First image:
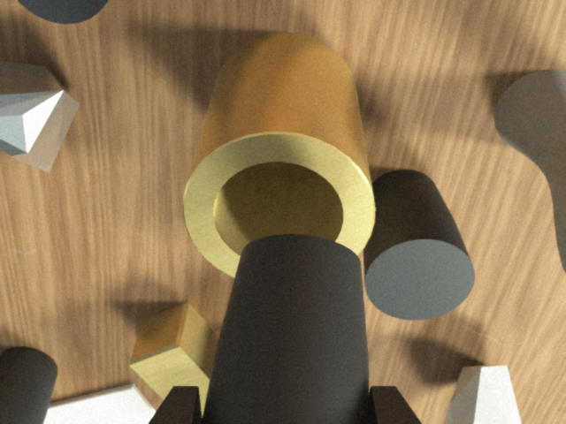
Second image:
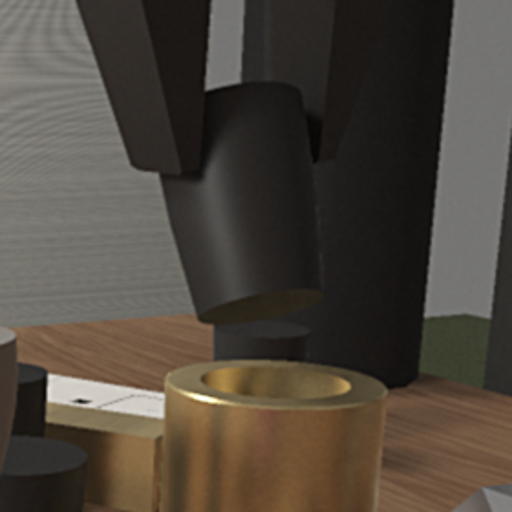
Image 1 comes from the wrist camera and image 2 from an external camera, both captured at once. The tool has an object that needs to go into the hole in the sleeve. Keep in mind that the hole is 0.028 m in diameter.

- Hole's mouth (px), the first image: (278, 217)
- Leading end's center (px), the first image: (300, 261)
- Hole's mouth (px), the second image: (274, 381)
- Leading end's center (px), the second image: (260, 307)
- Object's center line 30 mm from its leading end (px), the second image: (232, 156)
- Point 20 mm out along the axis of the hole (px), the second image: (281, 277)
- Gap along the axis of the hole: 14.7 mm
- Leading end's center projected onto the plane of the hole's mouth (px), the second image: (255, 384)
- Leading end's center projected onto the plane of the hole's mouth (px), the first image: (301, 217)

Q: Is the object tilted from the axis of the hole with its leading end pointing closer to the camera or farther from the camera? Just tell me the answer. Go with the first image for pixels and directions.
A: Closer

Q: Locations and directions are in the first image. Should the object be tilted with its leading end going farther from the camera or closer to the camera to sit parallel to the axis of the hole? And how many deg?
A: Farther, 25°

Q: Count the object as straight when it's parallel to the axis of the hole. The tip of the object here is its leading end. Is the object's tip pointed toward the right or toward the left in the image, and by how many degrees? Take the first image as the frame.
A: Toward the right, 3°

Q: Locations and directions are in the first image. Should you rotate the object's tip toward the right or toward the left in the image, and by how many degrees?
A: Toward the left, 3°

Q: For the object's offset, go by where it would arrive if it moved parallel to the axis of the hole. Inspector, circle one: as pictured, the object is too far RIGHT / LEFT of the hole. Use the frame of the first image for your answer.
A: Right

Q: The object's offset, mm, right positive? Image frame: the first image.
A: 4.9 mm

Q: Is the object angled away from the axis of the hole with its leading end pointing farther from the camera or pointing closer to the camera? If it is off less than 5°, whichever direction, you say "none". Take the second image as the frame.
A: Closer

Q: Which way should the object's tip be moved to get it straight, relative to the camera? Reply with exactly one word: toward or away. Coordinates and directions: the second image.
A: away
